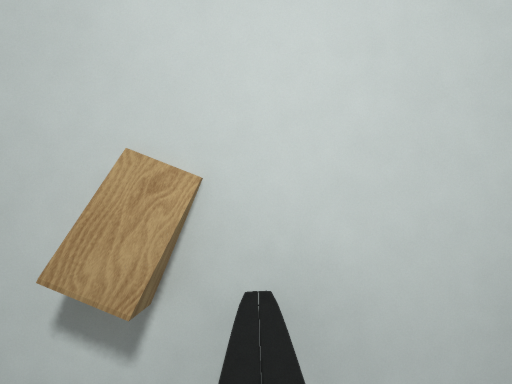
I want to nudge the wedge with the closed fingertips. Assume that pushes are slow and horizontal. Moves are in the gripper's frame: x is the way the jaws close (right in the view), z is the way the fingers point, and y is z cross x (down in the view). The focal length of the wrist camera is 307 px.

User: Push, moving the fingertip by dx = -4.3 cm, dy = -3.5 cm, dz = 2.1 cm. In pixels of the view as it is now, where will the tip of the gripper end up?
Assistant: [163, 207]

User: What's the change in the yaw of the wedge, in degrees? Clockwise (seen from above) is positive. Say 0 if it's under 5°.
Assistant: -24
